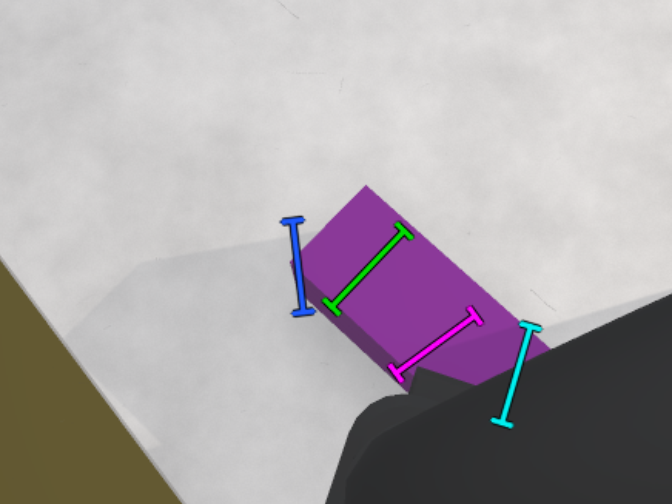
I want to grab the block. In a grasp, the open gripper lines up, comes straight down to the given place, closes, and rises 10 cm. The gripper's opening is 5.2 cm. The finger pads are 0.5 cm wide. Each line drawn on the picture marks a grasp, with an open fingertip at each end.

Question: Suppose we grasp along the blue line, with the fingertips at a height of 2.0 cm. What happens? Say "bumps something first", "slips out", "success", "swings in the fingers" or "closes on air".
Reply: slips out
